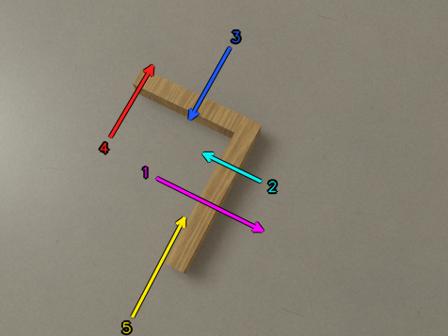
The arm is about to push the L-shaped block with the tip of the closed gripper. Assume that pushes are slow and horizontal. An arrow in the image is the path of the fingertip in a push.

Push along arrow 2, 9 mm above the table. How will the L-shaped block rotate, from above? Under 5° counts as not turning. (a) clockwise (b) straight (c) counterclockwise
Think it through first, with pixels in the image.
The push goes from [260, 181] to [204, 154].
In the image, it goes mostly left.
The center of mass is at [204, 156].
The push's line passes through the center of mass.
Pushing left, through the center of mass, slides it with almost no turn.
Answer: b
